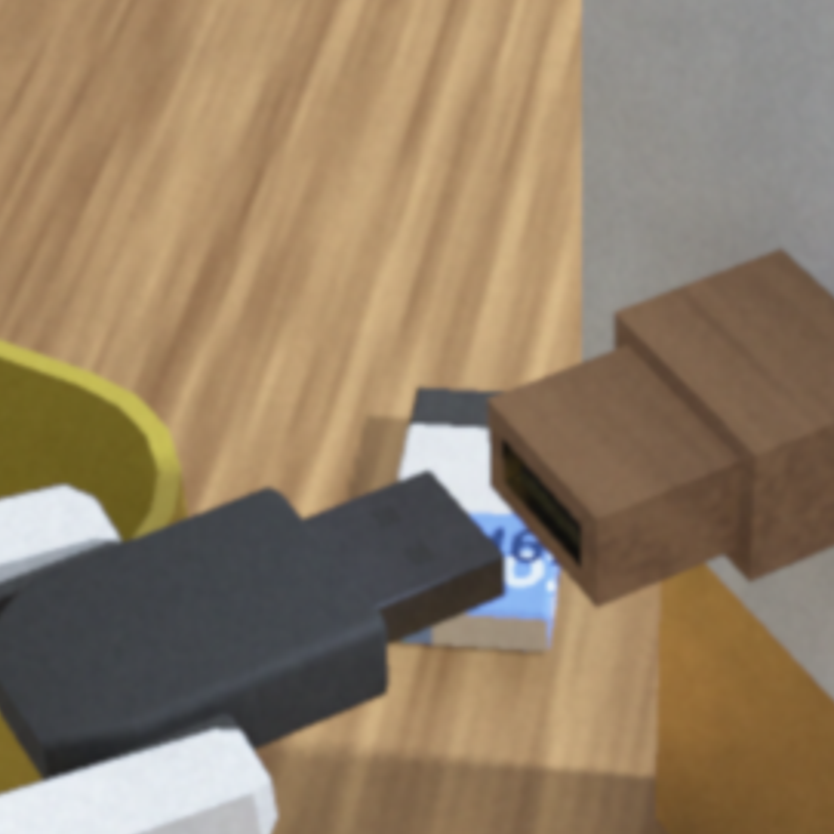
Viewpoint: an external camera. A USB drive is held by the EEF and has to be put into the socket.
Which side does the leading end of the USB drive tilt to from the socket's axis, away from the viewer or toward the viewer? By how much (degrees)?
Away, 0.3°

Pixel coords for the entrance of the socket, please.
[541, 502]

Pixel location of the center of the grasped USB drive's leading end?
[468, 531]

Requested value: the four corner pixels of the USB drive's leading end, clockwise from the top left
[429, 466], [507, 554], [508, 597], [432, 509]

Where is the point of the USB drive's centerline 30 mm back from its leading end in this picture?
[118, 673]

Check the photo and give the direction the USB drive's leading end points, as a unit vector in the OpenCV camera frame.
[0.86, -0.38, 0.34]

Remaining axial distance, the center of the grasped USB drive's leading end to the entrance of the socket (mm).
6.6 mm

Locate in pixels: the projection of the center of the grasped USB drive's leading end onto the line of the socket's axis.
[468, 532]

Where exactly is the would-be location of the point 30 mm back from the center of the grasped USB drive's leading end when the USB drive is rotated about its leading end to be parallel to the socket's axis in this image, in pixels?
[117, 672]

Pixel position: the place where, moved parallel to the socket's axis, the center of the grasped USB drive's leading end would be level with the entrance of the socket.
[541, 502]

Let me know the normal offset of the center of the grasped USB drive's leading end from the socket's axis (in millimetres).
0.1 mm
